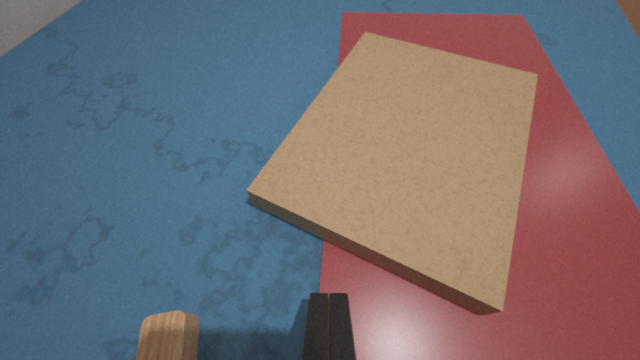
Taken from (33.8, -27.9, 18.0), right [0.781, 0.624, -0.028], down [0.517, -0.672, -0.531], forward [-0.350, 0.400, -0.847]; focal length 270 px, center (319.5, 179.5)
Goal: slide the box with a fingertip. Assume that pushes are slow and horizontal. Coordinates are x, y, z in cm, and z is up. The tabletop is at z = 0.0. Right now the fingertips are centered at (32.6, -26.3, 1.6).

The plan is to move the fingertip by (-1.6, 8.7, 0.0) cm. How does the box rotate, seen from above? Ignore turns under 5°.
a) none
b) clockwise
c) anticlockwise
a
